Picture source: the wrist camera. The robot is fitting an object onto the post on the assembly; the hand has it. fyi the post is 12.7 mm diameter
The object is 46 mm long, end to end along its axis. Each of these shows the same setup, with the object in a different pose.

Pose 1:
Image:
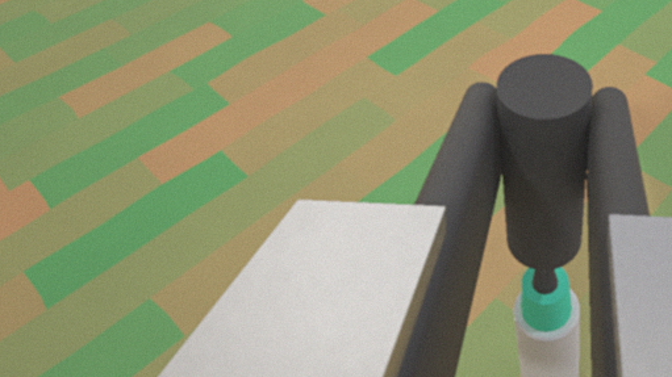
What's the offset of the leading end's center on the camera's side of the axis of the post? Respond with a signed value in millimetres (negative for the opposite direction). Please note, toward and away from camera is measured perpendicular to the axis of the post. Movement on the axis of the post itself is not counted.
0.1

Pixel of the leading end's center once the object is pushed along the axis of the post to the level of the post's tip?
(545, 264)

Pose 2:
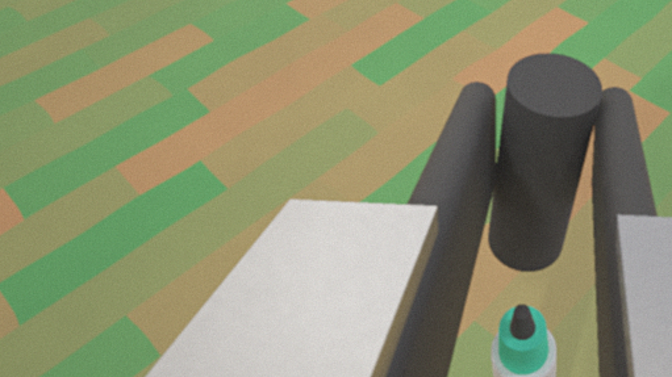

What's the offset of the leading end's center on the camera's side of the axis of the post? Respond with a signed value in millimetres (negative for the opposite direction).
-6.6

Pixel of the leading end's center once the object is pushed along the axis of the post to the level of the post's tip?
(527, 285)
